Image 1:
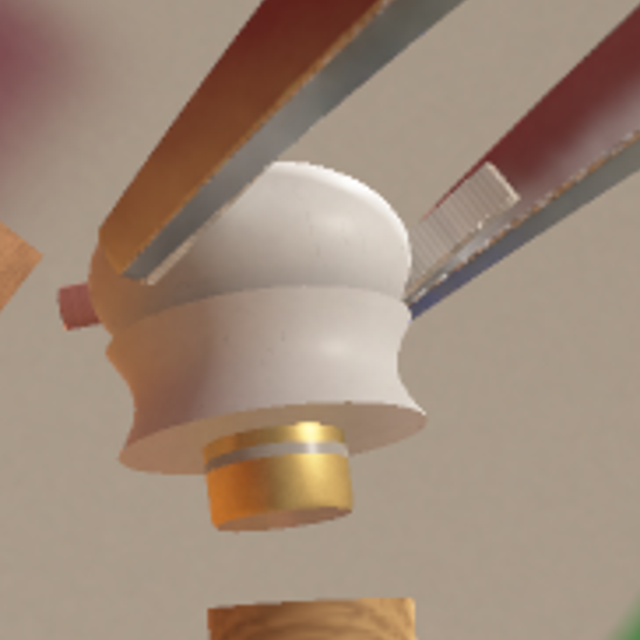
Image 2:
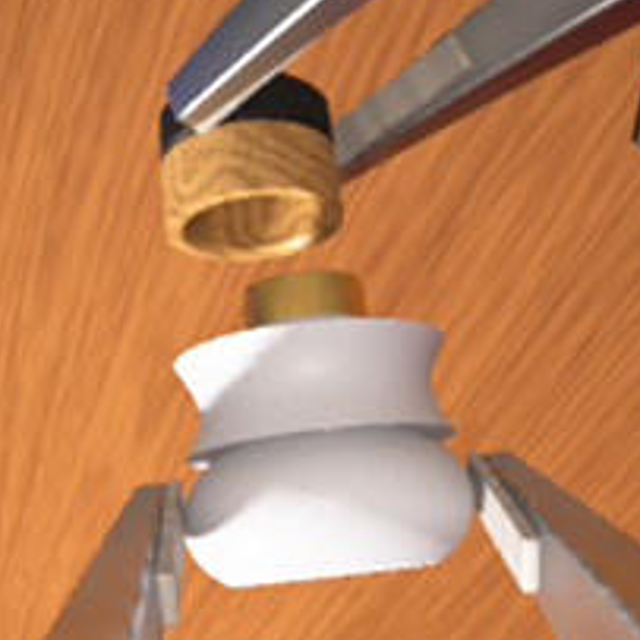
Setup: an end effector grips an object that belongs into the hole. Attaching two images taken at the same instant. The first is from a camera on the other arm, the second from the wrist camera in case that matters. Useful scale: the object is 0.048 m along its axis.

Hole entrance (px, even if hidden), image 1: [310, 604]
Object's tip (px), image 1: [283, 519]
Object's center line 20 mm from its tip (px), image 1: [265, 386]
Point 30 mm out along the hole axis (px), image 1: [299, 405]
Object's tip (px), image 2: [302, 287]
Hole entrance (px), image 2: [255, 227]
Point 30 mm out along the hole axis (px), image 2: [272, 393]
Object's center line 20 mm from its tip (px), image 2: [316, 403]
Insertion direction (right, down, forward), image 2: [-0.10, -0.99, 0.13]
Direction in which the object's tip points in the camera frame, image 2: [-0.11, -0.99, 0.05]
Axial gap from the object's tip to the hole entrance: 12.1 mm
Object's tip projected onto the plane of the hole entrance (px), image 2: [294, 222]
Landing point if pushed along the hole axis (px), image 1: [288, 603]

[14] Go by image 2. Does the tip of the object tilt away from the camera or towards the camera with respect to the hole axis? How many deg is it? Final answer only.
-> 5° towards

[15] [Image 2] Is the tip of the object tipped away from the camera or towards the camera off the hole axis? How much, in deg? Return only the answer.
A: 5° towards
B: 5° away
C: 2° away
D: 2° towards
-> A

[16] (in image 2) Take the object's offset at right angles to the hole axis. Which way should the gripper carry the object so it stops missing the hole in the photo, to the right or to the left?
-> It should carry it to the left.

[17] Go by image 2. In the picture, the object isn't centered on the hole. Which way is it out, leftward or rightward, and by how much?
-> Rightward, 6.8 mm
